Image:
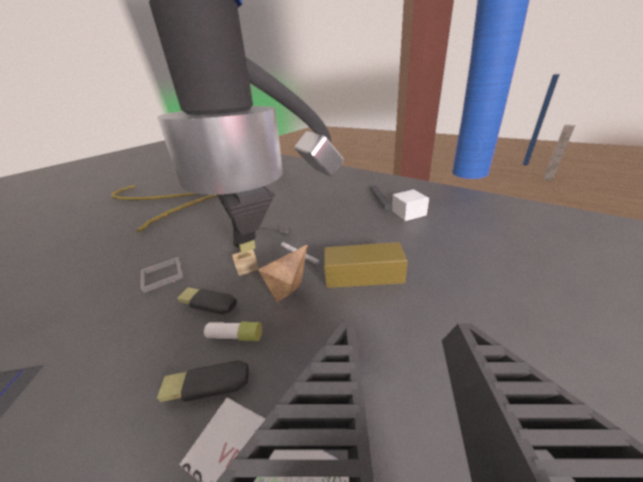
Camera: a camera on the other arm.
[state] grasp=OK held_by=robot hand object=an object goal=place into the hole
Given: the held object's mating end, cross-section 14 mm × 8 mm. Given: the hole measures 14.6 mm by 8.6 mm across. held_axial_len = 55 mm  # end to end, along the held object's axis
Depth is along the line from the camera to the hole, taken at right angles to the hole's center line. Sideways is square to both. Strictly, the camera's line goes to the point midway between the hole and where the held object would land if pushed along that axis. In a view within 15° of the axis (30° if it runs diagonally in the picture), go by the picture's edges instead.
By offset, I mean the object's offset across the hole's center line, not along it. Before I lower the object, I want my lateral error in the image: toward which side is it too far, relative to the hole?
The right.
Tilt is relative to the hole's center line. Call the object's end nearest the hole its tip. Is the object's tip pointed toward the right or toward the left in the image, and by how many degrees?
Toward the left, 5°
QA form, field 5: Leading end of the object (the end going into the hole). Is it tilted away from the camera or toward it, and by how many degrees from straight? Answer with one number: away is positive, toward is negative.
20°
